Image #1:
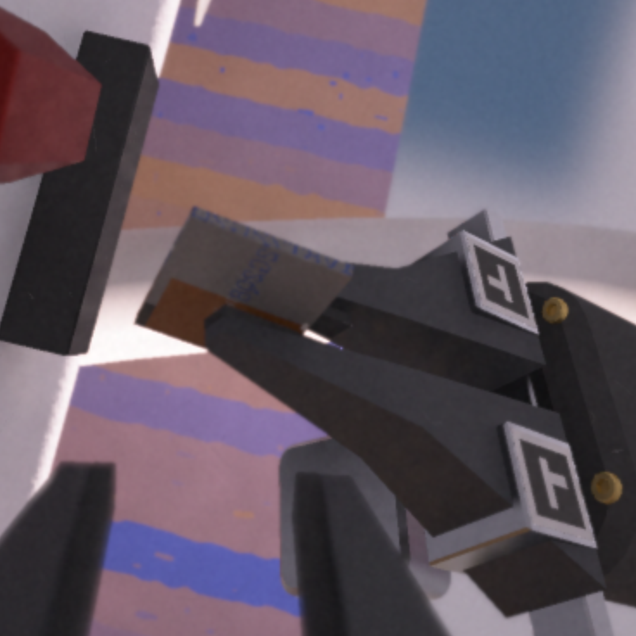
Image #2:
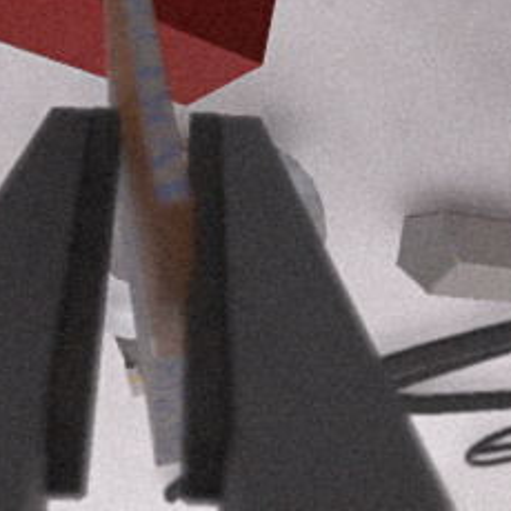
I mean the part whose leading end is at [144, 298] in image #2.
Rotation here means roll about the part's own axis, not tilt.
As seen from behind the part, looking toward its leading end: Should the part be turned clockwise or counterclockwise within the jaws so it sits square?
clockwise

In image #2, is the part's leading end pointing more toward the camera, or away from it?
away
